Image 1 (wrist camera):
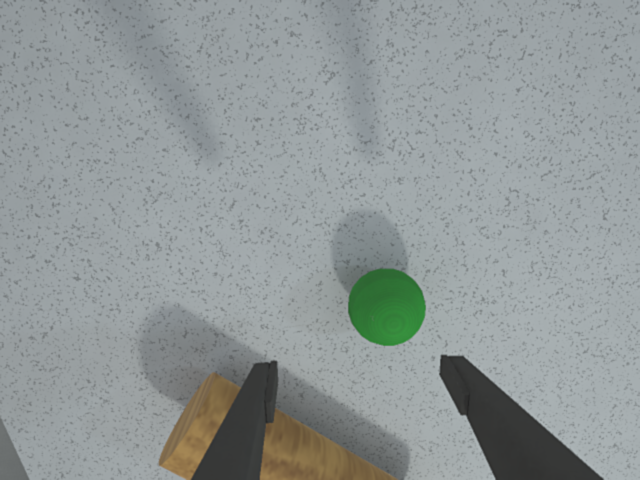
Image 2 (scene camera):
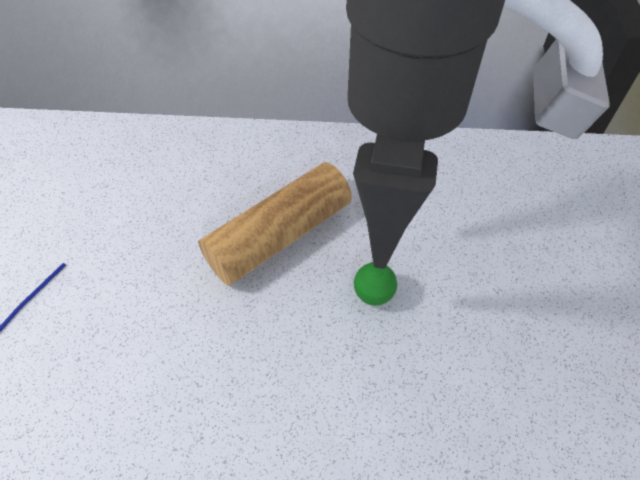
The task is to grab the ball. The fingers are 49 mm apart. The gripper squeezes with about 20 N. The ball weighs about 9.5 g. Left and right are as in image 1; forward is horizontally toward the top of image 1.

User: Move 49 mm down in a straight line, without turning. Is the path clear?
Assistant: No.
